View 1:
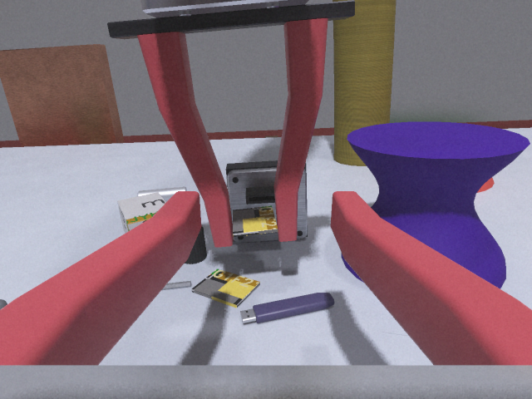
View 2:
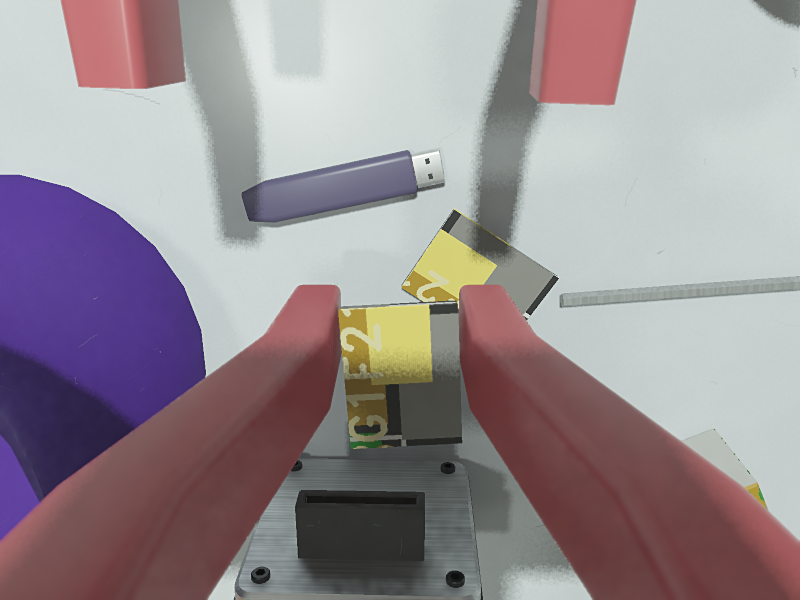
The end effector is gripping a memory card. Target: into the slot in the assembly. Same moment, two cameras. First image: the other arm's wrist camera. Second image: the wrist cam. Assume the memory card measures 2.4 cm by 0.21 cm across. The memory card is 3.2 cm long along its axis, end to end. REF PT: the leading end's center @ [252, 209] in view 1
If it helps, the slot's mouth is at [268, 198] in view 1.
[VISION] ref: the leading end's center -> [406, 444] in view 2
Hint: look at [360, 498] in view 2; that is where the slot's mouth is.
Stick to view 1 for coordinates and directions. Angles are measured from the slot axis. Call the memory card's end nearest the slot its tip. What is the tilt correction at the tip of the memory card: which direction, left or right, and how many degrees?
Right, 3°
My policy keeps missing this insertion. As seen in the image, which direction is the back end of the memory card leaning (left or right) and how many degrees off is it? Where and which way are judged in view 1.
Right, 3 degrees
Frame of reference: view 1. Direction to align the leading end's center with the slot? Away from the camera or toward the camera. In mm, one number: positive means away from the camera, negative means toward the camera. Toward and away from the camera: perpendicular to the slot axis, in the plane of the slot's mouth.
-1.4
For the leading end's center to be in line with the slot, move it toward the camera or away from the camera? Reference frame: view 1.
Toward
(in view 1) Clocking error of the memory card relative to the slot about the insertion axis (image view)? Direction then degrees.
CCW 2 deg
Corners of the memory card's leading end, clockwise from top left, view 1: [232, 209], [271, 205], [272, 208], [232, 213]
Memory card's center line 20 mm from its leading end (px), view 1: [254, 223]
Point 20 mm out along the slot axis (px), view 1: [269, 210]
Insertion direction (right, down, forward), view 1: [-0.03, -0.37, 0.93]
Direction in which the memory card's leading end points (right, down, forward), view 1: [-0.08, -0.37, 0.93]
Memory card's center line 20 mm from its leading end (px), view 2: [401, 359]
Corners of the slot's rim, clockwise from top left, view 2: [306, 493], [416, 495], [416, 503], [304, 501]
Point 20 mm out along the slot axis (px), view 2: [359, 418]
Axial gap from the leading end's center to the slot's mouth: 13.2 mm
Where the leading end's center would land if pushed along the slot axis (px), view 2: [406, 496]
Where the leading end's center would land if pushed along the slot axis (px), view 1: [252, 201]
